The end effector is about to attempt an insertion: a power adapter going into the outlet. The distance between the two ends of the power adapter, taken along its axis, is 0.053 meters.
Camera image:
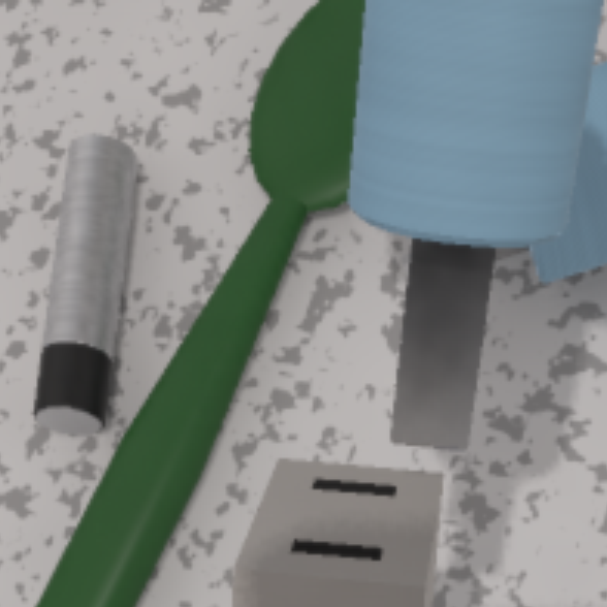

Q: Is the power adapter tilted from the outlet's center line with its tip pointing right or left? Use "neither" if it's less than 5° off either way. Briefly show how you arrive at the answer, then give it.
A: Tip at (429, 418)
30 mm back along its center line: (478, 30)
If it were straight, that would be at (461, 28)
The difference has a component of 17.3 px right
At about 13.58 px/mm, that's 17.3 / 13.58 = 1.3 mm
Its rear end leans asin(1.3 / 30) = 2° that way, so its tip points left
=> neither
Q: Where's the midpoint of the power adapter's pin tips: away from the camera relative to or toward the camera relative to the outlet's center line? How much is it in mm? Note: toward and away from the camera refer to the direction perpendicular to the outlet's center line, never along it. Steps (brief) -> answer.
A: Tip at (429, 418), outlet at (346, 517)
Gap along the axis ≈ 6.4 mm
Pushed straight in, it lands at (423, 489)
Its miss has a component of 32.9 px away from the camera
Scale that way ≈ 4.77 px/mm
Offset = 32.9 / 4.77 = 6.9 mm
=> away, 6.9 mm
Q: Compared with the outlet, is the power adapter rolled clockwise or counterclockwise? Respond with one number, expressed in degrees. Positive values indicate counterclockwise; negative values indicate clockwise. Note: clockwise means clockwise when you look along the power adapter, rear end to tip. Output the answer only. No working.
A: 3
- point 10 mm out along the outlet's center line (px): (352, 401)
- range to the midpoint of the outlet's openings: 12.7 cm
